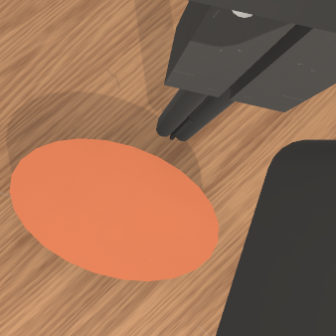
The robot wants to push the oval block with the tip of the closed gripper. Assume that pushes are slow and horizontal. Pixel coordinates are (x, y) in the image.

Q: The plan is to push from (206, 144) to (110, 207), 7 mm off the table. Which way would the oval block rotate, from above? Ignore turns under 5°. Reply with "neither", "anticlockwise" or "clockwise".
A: neither
